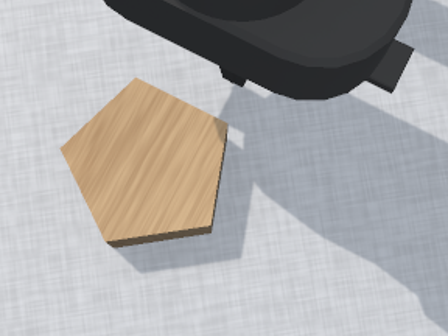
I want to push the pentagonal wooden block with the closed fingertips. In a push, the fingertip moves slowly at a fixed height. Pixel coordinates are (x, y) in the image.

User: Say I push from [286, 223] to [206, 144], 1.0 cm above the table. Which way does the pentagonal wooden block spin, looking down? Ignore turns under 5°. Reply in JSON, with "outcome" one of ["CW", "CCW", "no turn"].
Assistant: {"outcome": "CCW"}
